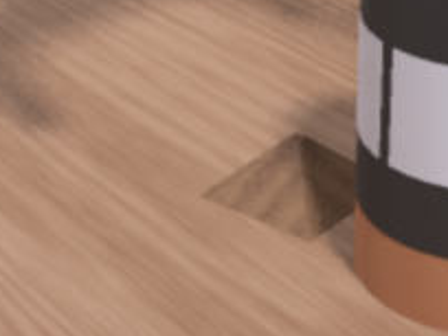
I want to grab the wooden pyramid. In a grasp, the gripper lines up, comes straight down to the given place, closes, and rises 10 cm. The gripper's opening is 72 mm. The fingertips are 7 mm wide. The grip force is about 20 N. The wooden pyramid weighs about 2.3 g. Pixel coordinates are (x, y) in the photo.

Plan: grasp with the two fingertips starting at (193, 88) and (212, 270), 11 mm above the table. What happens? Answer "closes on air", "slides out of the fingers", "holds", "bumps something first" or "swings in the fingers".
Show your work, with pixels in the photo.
Way in: clear.
Between the pads: nothing. They close 8 mm short of it.
Answer: closes on air
